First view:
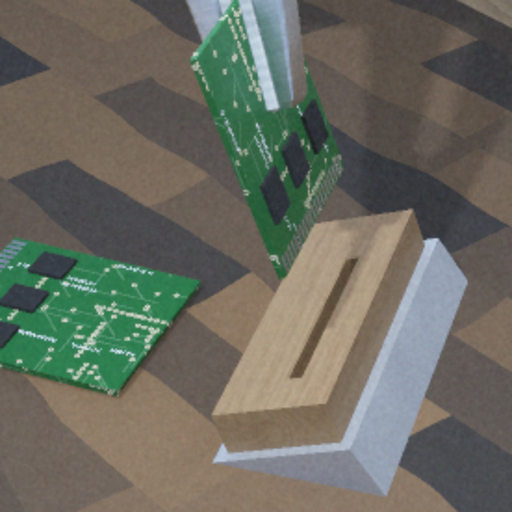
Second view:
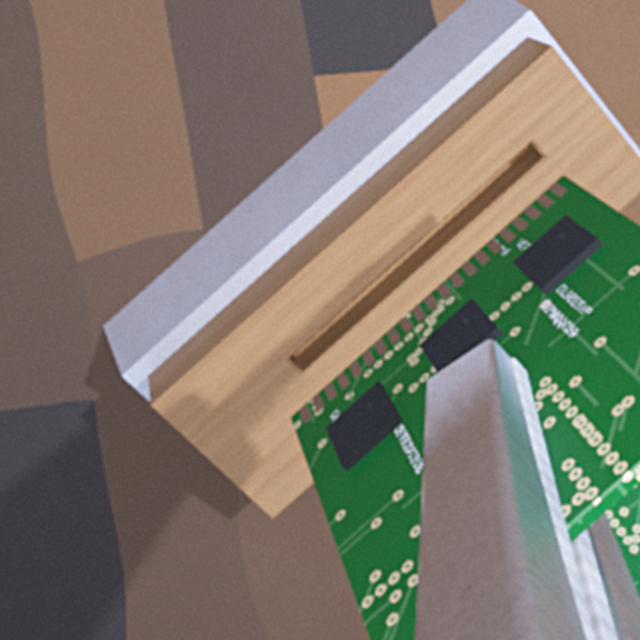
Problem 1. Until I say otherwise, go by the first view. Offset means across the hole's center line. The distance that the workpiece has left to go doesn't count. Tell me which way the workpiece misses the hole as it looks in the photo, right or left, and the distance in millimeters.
Right, 4.8 millimeters
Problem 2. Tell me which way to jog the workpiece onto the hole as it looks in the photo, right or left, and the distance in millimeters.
Left, 4.8 millimeters
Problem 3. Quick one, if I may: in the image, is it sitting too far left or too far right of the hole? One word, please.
right
